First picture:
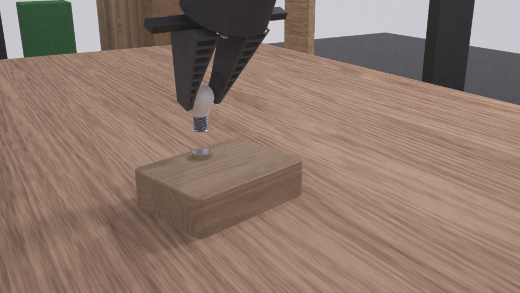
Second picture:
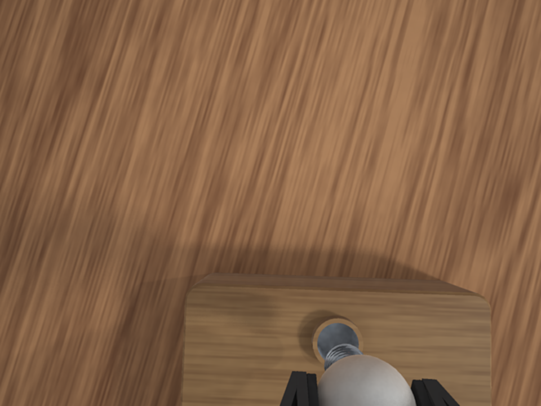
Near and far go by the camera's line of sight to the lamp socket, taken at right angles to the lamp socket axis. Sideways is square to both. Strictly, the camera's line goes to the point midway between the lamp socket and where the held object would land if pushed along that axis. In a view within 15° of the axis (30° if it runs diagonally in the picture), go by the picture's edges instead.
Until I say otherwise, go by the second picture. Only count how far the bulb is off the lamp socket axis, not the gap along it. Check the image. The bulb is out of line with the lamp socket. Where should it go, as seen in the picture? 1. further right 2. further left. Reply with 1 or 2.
1
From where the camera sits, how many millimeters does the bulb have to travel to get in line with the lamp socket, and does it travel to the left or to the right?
0.7 mm, to the right
